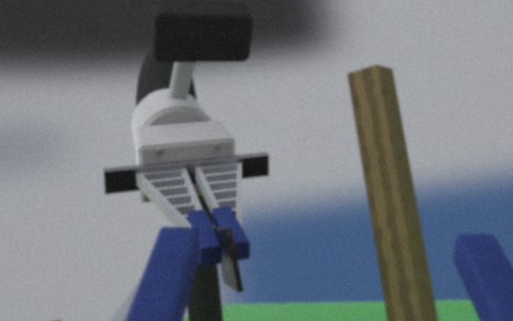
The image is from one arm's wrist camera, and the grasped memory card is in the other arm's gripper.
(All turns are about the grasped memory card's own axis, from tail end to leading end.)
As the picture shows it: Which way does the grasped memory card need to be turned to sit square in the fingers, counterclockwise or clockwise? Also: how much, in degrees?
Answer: Clockwise, 5.8 deg

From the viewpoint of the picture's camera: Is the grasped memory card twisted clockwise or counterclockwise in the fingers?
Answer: Counterclockwise

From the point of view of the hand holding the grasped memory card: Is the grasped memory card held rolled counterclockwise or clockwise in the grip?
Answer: Clockwise
